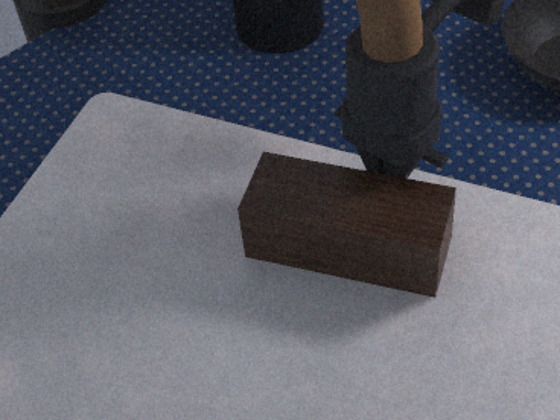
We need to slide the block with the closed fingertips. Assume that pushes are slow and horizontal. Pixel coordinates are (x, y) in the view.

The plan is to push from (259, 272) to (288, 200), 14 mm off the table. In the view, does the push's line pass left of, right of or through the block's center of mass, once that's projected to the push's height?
Left of it

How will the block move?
It slides, and turns clockwise by about 40° (seen from above).
